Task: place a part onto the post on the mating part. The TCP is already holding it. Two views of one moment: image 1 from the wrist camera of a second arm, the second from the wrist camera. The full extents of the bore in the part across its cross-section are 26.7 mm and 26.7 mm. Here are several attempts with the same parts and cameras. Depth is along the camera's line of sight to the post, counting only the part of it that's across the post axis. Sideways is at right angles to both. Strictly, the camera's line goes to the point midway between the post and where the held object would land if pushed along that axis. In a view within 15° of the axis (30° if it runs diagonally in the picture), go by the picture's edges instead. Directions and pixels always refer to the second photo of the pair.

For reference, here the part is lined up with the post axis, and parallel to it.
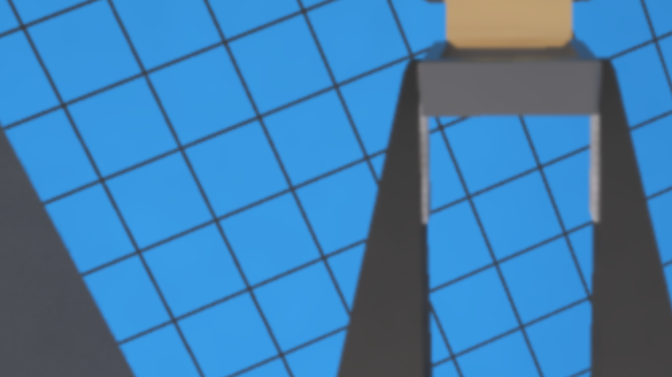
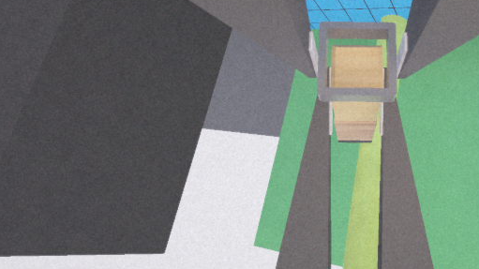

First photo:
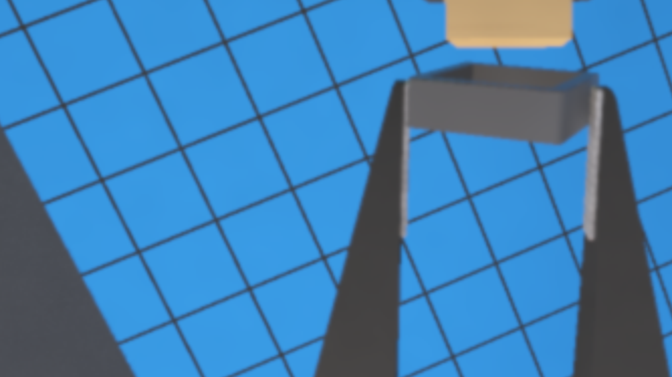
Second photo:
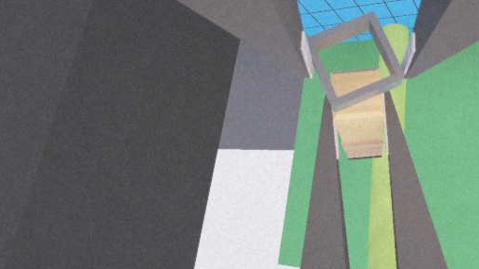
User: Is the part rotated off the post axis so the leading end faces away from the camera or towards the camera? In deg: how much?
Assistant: 1° away
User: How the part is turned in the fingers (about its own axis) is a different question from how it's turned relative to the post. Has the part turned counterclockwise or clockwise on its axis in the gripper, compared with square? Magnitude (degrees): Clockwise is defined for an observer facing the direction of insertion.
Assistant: 24° counterclockwise
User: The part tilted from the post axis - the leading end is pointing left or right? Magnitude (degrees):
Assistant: 3° left
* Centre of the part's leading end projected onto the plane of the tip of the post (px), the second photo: (355, 72)

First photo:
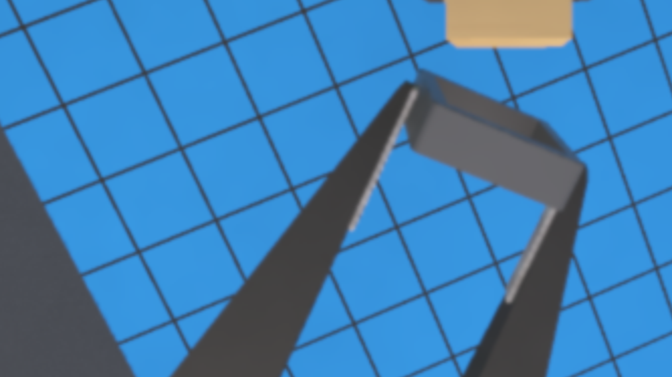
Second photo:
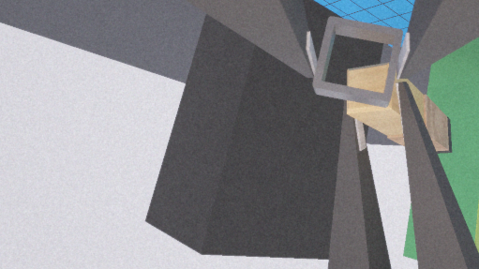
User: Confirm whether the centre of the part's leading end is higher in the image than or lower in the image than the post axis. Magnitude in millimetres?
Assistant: 5.0 mm higher
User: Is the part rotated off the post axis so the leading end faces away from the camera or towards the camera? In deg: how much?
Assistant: 21° away
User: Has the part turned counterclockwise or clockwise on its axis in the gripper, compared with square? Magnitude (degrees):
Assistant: 11° clockwise
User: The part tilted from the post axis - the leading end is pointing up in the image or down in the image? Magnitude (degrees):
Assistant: 16° down
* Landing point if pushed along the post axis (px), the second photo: (371, 77)

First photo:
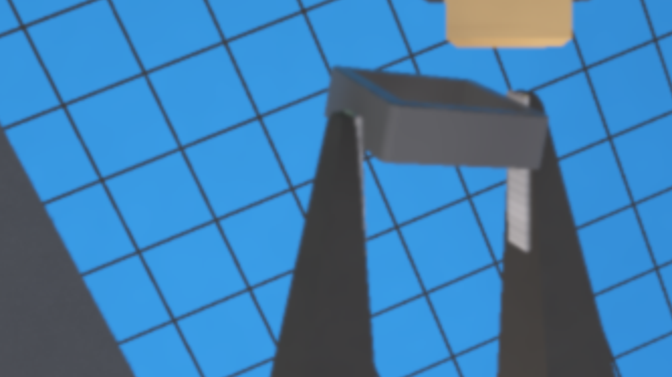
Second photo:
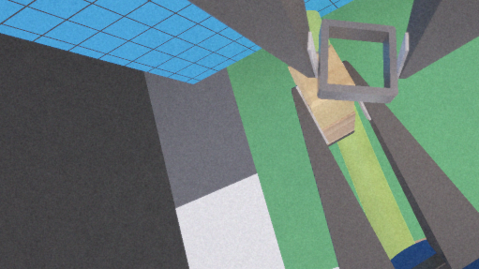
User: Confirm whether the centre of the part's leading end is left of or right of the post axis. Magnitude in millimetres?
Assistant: 15.8 mm right
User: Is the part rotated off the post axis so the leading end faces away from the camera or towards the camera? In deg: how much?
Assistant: 4° towards
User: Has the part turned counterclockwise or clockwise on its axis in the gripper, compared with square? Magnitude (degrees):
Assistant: 0°
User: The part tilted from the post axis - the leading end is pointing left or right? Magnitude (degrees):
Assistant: 11° left
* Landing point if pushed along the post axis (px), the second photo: (354, 72)

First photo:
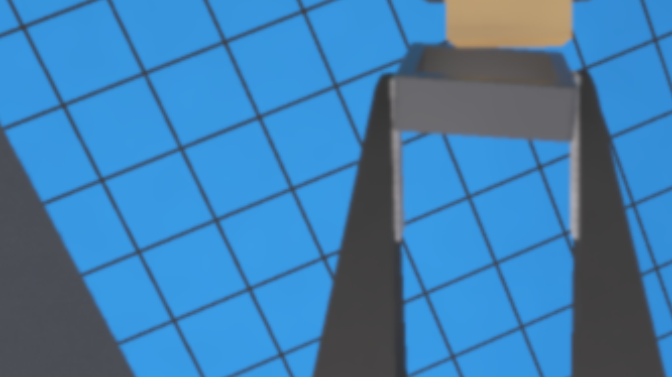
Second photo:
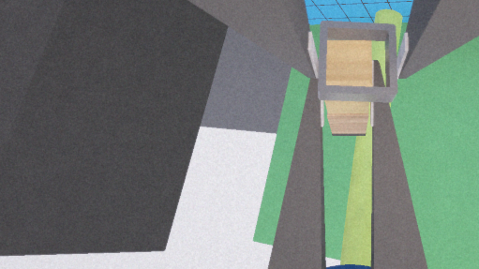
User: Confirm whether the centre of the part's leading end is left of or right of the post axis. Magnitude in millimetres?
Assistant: 4.4 mm right
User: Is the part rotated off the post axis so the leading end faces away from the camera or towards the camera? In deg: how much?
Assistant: 4° towards
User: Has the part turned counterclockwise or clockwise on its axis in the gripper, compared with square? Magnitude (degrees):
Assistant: 0°
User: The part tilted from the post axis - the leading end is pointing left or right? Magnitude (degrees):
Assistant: 5° left
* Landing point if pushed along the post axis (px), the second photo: (356, 69)
